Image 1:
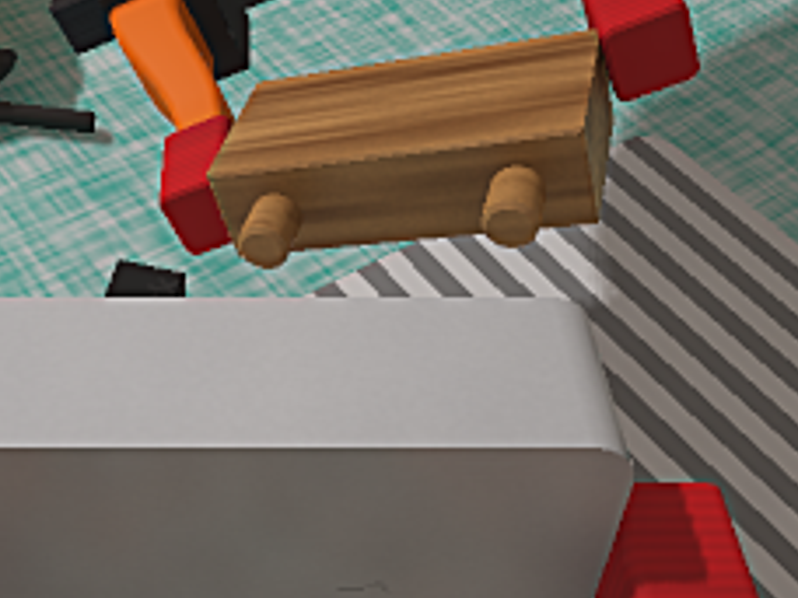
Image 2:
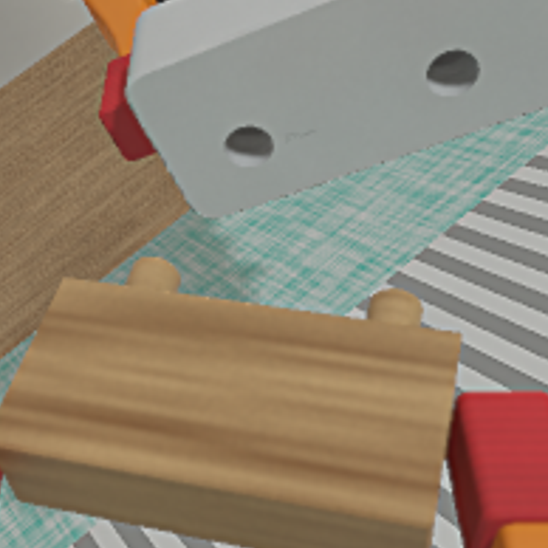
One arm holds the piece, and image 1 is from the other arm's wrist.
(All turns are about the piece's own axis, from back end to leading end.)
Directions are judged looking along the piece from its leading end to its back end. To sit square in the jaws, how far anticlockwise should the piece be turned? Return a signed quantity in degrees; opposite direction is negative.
+6
